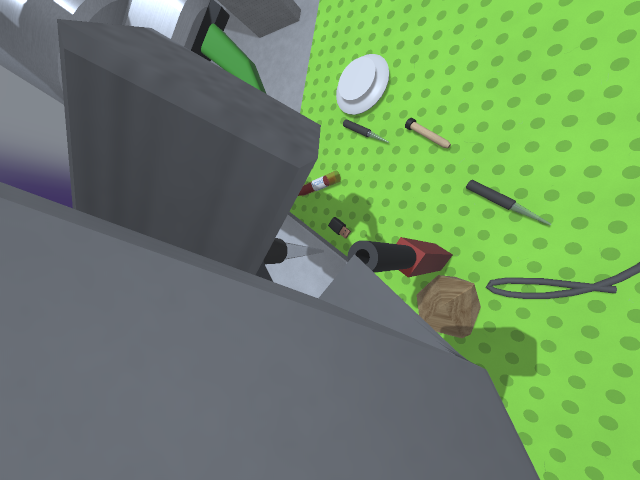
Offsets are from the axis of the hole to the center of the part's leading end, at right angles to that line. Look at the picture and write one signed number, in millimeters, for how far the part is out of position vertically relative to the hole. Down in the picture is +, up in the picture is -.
-2.7 mm
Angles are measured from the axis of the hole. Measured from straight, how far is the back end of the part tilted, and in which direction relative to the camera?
3°, toward the camera
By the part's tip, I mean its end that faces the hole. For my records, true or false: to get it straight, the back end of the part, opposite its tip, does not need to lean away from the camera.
False
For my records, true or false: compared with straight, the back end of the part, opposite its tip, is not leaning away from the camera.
True
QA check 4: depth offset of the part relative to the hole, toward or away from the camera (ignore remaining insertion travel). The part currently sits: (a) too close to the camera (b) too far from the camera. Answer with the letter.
b
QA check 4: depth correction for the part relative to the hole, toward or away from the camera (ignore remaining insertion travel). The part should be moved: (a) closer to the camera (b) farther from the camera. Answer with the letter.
a
